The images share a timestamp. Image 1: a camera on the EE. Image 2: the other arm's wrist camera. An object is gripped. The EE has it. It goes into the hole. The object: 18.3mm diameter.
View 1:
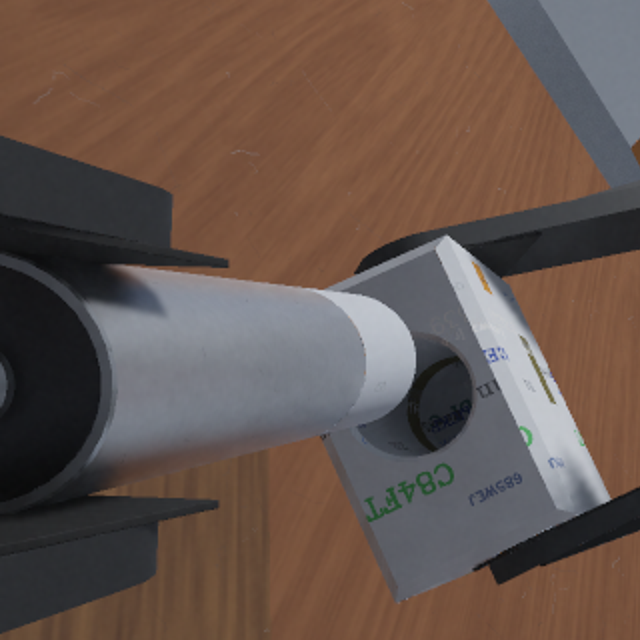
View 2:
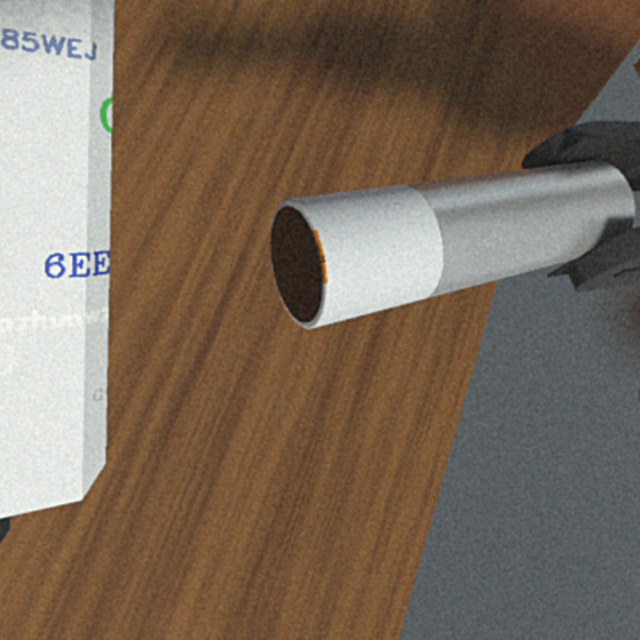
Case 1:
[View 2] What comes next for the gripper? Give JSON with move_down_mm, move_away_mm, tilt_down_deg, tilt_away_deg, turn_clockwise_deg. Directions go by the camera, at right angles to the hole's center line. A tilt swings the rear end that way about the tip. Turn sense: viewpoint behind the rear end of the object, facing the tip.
{"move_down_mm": -2.9, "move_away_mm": 1.3, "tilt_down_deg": 8, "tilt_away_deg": -1, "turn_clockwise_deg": 0}
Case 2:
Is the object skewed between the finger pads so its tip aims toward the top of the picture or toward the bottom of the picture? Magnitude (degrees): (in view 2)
2 deg down
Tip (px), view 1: [348, 359]
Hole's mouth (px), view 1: [409, 396]
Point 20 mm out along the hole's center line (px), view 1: [359, 385]
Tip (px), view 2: [294, 264]
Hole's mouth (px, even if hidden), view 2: [90, 247]
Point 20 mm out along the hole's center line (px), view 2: [258, 244]
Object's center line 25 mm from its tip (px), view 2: [438, 236]
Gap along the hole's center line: 24.5 mm
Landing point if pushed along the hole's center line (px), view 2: [92, 272]
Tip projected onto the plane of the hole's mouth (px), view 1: [411, 376]
